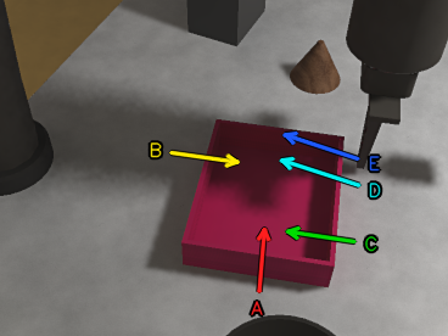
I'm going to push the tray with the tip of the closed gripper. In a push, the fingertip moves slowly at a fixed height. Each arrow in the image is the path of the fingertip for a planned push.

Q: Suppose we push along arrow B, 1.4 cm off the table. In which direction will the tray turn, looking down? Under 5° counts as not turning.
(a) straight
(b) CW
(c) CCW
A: b

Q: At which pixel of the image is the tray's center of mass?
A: (267, 201)

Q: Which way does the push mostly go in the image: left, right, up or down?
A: right

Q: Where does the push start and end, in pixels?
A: From (171, 152) to (237, 162)
